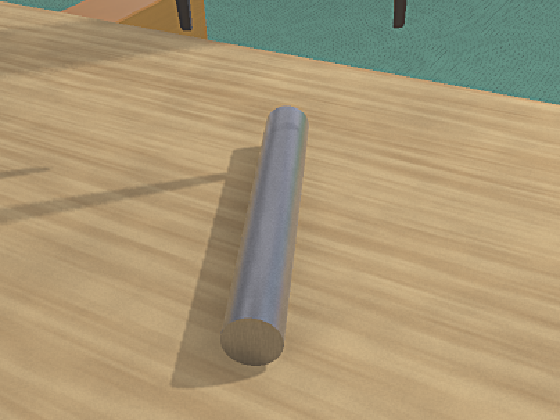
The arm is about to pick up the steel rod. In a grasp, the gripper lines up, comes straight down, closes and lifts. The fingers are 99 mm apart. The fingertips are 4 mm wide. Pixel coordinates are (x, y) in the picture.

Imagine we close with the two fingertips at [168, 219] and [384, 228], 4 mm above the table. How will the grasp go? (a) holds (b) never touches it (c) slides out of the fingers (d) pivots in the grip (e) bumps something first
a
